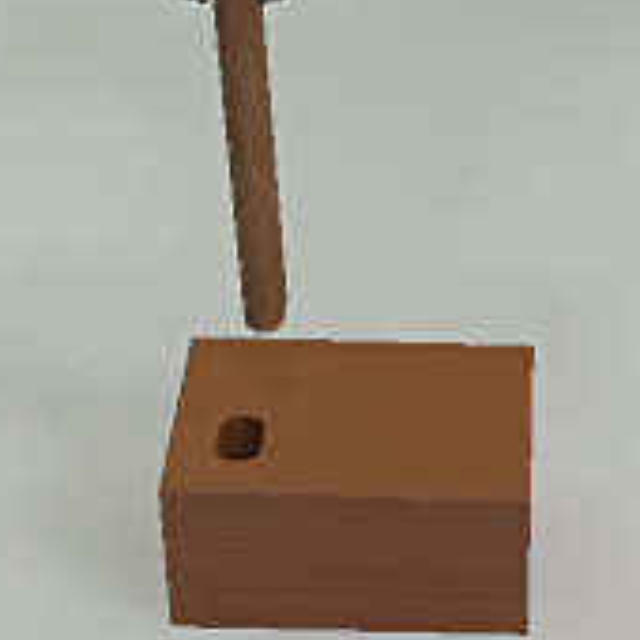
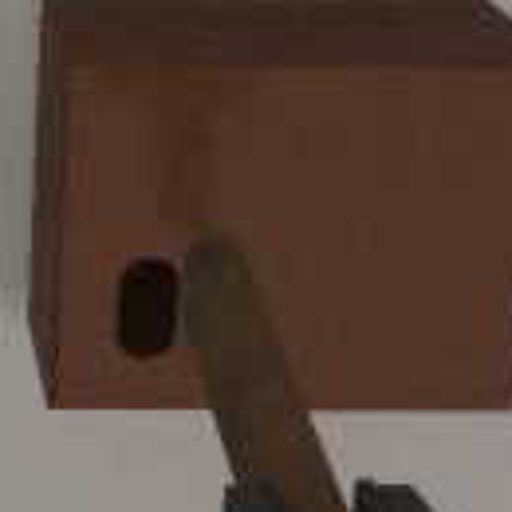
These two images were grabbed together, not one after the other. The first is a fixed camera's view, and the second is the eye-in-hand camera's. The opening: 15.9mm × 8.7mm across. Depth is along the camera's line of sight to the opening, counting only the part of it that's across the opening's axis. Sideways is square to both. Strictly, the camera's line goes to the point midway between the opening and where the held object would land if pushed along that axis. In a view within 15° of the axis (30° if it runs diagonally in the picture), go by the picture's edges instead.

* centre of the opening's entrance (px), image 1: (240, 438)
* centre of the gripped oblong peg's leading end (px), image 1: (266, 313)
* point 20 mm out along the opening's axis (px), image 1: (234, 346)
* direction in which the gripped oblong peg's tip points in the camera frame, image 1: [-0.02, 0.73, 0.68]
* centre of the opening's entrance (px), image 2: (147, 309)
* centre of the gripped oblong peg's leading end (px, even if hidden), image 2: (210, 279)
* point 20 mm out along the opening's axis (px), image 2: (169, 369)
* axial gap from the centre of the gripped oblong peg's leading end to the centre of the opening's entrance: 19.6 mm
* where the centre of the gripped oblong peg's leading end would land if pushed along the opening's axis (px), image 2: (185, 226)
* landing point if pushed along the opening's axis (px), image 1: (271, 402)
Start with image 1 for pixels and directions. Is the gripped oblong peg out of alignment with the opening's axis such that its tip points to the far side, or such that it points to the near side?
far side
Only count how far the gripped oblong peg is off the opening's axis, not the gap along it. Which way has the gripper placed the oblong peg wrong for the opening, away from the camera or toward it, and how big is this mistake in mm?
Away from the camera, 12.0 mm.
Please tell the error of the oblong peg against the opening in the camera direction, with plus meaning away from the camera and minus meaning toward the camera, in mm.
+12.0 mm
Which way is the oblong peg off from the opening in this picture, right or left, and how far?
Right, 6.2 mm
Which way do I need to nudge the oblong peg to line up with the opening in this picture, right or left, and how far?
Left, 6.2 mm
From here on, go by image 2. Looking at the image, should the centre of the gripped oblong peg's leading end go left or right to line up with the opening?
left
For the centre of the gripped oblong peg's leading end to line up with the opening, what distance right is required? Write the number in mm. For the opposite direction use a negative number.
-9.4
